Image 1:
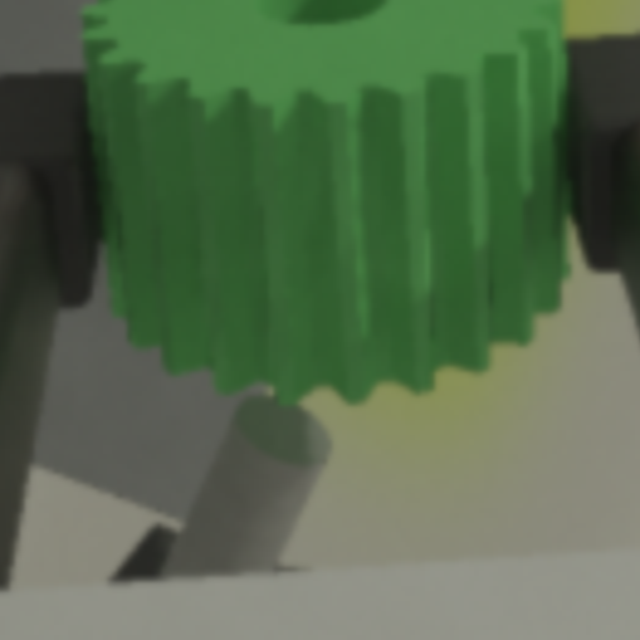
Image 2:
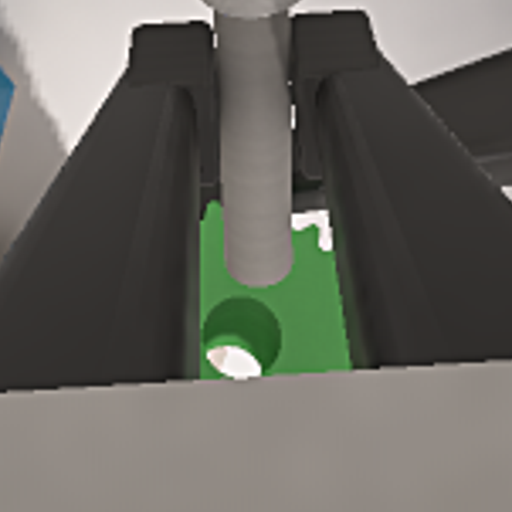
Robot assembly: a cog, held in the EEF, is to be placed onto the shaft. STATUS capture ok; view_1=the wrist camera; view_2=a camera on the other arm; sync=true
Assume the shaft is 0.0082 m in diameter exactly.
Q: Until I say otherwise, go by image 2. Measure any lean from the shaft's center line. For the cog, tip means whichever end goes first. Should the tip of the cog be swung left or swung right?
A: It should be swung left.
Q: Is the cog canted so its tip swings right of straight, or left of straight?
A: Right
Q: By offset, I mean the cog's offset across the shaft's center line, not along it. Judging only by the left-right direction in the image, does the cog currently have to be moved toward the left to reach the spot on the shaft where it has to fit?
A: No
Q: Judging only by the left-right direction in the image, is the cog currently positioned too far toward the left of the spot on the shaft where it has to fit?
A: Yes
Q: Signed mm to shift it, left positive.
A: -2 mm
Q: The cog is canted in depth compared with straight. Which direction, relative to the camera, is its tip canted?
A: Toward the camera
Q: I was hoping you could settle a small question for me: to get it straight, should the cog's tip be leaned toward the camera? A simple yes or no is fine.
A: No
